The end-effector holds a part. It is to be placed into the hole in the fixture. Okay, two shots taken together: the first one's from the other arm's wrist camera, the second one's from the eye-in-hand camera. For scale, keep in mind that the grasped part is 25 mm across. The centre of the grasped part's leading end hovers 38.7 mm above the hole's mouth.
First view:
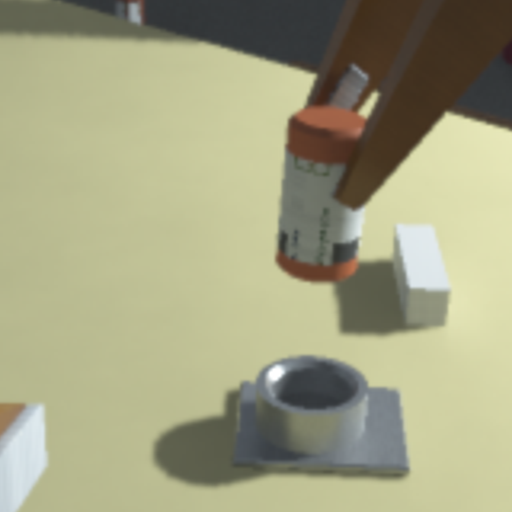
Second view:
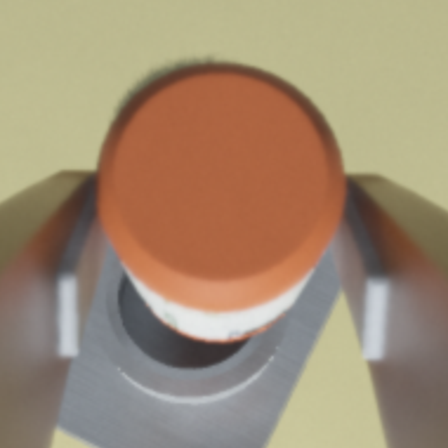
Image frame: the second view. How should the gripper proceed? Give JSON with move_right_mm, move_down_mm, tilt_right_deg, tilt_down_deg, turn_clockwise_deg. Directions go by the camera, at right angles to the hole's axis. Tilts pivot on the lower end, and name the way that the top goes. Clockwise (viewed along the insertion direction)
{"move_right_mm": -4.9, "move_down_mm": -1.2, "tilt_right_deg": 0, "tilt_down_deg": -3, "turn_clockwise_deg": 0}
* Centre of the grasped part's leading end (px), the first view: [315, 268]
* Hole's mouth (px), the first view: [312, 384]
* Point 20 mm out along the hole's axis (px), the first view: [315, 329]
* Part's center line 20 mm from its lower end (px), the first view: [322, 206]
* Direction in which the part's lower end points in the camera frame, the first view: [-0.09, 0.82, 0.56]
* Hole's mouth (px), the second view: [190, 294]
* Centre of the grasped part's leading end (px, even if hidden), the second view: [219, 254]
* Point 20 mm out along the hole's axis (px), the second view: [188, 272]
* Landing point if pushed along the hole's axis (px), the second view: [217, 301]
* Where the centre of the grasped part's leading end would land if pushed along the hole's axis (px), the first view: [308, 376]
